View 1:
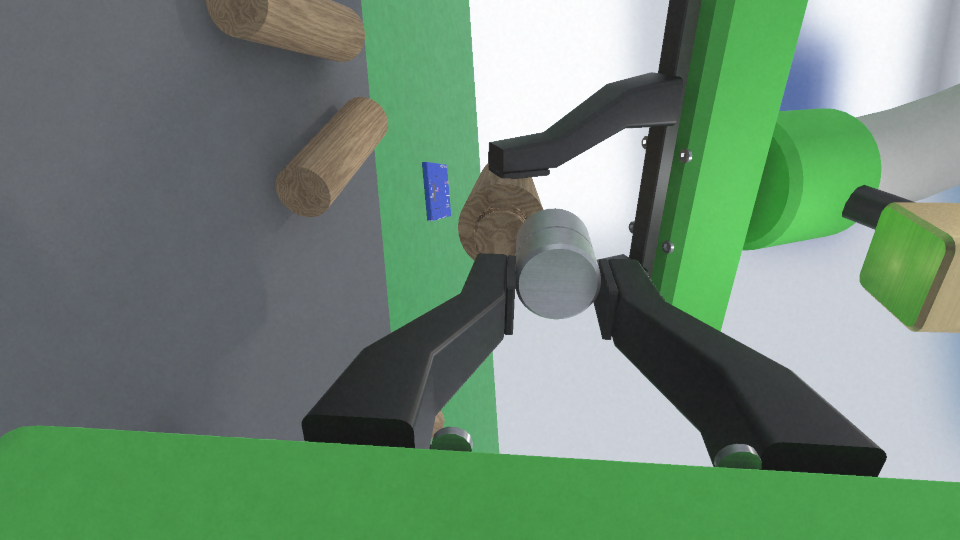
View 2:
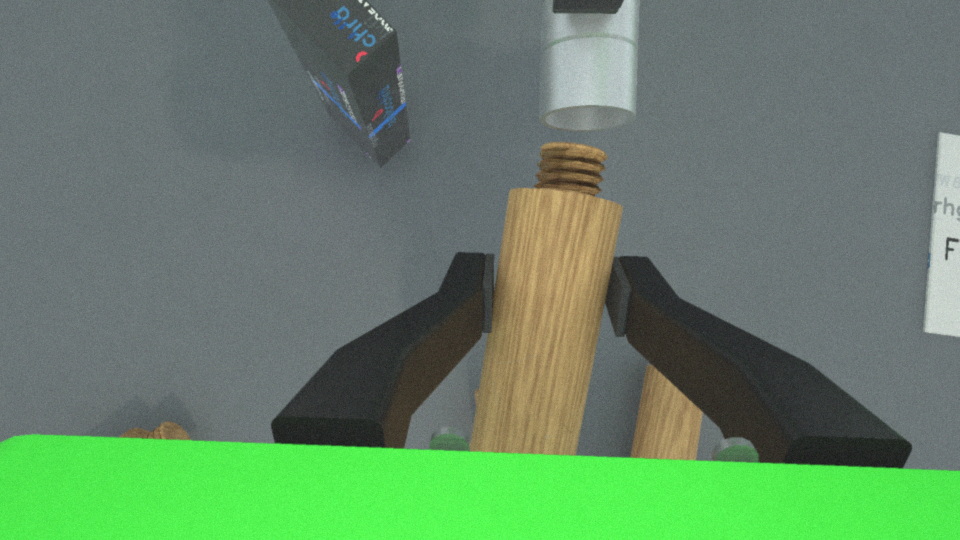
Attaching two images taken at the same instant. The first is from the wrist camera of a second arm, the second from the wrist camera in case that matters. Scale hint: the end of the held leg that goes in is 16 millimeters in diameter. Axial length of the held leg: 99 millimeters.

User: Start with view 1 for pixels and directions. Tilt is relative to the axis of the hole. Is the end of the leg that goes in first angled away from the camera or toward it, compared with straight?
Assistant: toward
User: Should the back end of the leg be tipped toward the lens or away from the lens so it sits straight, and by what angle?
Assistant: Toward the lens, 8°
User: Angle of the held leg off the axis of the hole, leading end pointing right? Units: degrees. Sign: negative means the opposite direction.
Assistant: 1
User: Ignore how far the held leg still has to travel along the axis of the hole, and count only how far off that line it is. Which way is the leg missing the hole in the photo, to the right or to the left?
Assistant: It's missing it to the left.
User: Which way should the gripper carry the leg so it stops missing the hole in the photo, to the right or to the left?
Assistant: It should carry it to the right.
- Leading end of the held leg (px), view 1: (501, 238)
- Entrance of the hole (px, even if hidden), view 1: (552, 242)
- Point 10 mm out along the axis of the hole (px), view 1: (550, 228)
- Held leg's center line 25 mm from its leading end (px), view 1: (503, 218)
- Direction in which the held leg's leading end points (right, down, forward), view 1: [-0.05, 0.33, -0.94]
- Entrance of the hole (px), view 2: (586, 119)
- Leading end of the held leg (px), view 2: (574, 150)
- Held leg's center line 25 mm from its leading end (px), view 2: (555, 256)
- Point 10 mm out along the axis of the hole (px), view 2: (585, 168)
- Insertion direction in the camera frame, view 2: [0.02, -1.00, -0.03]
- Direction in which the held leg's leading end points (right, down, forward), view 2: [0.16, -0.99, -0.05]
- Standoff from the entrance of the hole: 3.4 mm
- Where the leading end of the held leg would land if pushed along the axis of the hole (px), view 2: (574, 135)
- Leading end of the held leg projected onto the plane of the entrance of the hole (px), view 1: (501, 243)
